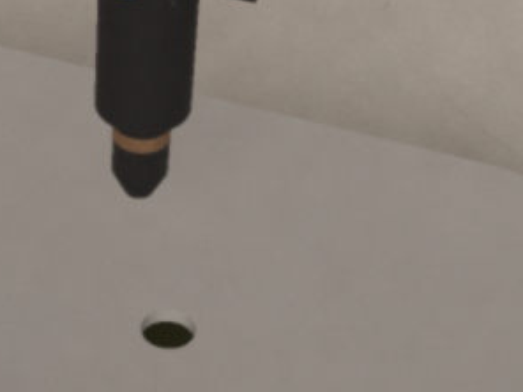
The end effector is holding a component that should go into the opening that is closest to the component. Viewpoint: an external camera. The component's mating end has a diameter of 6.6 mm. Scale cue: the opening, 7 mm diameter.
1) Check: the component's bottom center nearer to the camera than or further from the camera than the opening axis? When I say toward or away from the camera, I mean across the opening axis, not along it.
nearer
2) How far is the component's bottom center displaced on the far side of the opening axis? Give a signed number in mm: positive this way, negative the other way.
-1.9
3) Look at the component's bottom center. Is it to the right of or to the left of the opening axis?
left
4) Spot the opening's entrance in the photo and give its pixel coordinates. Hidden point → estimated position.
(168,329)
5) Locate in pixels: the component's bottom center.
(138,189)
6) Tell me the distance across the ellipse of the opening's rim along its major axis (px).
55
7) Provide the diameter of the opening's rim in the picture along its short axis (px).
39
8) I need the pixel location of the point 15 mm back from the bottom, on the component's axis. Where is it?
(144,87)
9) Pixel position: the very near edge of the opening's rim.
(167,348)
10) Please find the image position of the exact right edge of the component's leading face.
(153,190)
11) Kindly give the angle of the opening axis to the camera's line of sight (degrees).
45
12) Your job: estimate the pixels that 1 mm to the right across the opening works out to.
7.9
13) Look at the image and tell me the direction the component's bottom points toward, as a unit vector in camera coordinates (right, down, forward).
[-0.07, 0.80, 0.60]
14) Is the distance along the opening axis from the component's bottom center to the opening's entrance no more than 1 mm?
no
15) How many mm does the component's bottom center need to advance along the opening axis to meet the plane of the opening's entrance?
24.4 mm
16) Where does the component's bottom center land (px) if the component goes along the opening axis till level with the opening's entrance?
(131,337)
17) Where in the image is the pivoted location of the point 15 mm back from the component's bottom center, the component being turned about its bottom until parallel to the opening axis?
(144,87)
